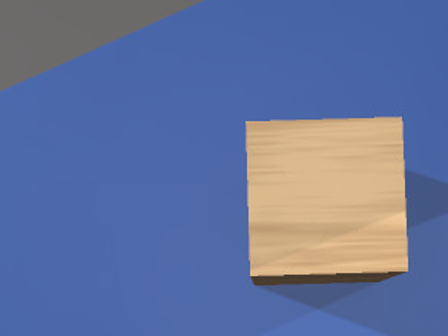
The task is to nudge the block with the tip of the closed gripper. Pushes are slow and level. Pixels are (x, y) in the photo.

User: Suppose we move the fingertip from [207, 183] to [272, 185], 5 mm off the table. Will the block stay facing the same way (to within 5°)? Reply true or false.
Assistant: false
